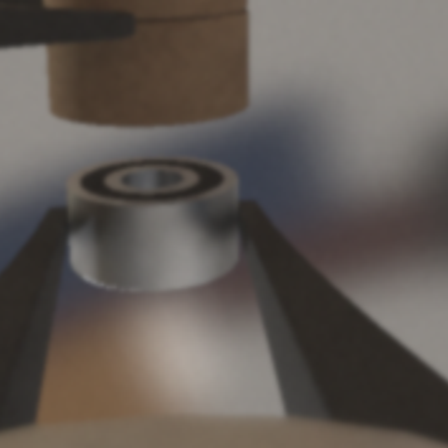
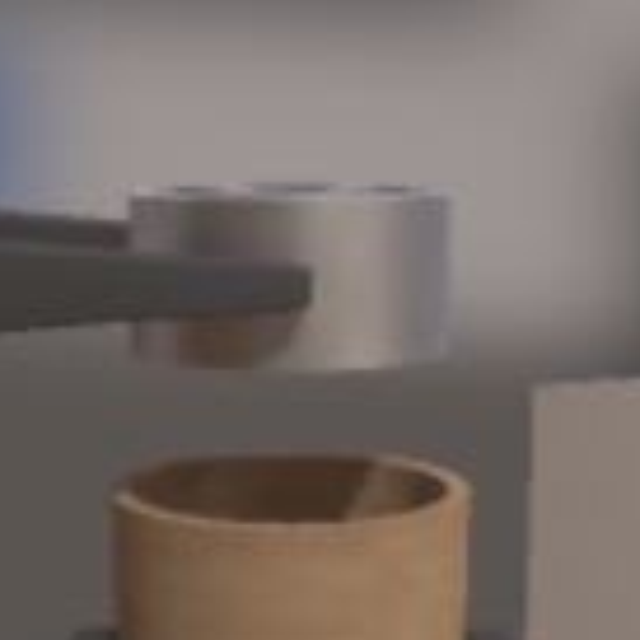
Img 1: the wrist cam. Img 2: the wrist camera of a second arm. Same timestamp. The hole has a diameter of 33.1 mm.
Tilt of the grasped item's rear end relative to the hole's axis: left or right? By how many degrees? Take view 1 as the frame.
0.0°
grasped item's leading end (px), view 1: (151, 178)
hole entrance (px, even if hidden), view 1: (149, 104)
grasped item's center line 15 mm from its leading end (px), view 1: (154, 252)
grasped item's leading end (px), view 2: (289, 348)
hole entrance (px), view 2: (289, 486)
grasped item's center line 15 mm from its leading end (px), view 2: (289, 200)
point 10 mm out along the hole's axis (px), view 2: (289, 390)
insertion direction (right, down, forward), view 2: [0.00, 0.98, 0.21]
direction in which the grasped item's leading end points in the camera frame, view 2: [0.00, 0.98, 0.21]
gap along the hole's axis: 14.4 mm
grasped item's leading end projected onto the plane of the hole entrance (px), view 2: (289, 486)
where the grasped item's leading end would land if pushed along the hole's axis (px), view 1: (149, 104)
